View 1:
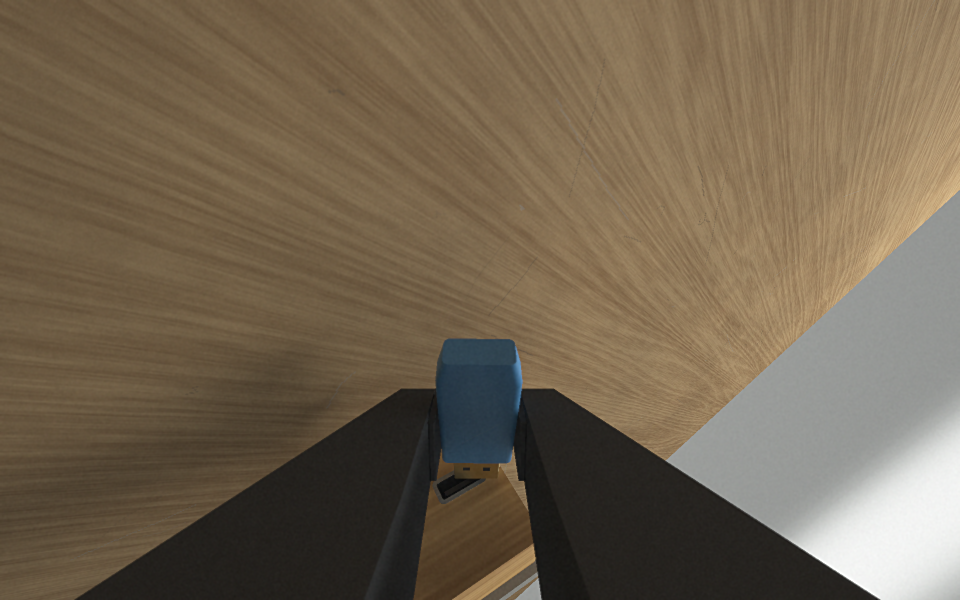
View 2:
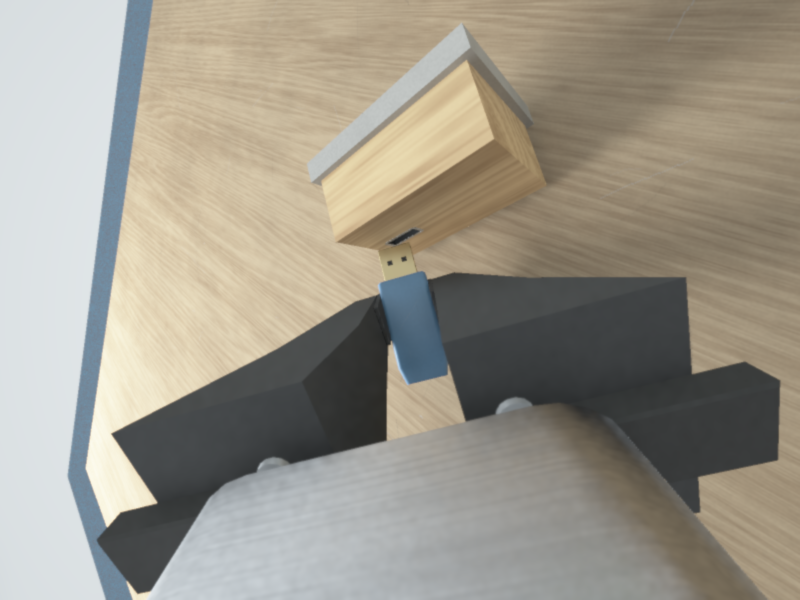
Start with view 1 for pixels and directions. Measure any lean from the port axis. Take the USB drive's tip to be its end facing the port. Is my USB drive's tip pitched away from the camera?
No.
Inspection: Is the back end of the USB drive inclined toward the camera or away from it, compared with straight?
The back end is inclined 2.4° away from the camera.
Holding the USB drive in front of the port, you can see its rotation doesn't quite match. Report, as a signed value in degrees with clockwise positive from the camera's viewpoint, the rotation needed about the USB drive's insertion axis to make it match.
-29.6 degrees
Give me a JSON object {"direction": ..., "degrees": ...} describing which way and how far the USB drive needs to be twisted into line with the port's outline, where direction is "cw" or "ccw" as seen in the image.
{"direction": "ccw", "degrees": 29.6}
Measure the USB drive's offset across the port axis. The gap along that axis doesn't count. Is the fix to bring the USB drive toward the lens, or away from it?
Toward the lens, 1.6 mm.
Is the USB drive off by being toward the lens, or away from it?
Away from the lens, 1.6 mm.
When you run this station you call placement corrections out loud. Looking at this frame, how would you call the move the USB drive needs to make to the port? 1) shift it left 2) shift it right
1
